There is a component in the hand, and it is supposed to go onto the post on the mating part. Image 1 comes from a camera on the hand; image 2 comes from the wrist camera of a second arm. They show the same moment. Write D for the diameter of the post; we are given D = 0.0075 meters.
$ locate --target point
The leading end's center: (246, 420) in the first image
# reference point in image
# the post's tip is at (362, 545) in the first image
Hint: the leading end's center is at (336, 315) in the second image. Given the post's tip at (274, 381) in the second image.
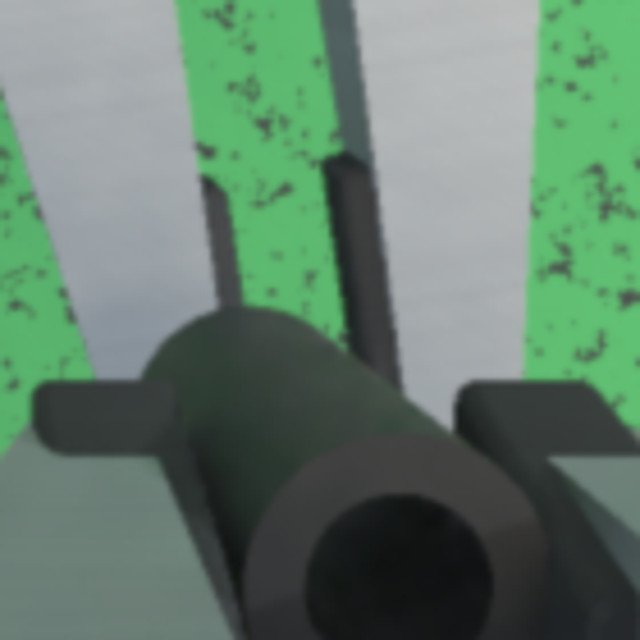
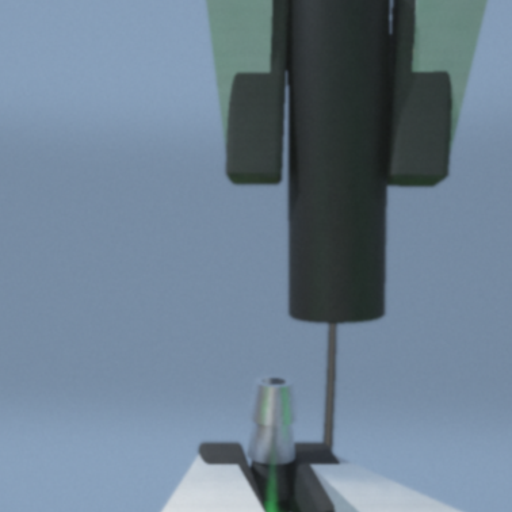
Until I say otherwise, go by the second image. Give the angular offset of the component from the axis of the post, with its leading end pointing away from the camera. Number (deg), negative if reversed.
-3

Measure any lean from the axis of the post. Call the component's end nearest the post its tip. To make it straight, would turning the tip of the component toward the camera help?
No

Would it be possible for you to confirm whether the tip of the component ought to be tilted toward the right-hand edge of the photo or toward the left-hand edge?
It ought to be tilted toward the left-hand edge.

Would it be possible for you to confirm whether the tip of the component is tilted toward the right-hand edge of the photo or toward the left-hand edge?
It is tilted toward the right-hand edge.

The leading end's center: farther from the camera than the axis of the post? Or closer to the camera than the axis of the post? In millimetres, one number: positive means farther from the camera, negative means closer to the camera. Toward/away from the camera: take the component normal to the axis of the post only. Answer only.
-9

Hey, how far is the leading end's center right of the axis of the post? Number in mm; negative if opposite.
8
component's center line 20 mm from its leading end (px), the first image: (309, 489)
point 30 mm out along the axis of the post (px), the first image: (451, 637)
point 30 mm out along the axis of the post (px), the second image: (282, 178)
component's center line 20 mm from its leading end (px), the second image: (337, 165)
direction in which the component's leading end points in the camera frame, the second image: [0.04, 0.98, 0.21]
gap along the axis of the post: 12 mm
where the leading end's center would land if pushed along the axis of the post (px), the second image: (331, 401)
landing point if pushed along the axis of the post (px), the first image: (224, 397)

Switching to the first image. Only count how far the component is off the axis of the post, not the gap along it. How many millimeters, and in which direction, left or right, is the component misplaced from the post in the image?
8 mm, left

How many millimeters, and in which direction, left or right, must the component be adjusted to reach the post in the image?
8 mm, right
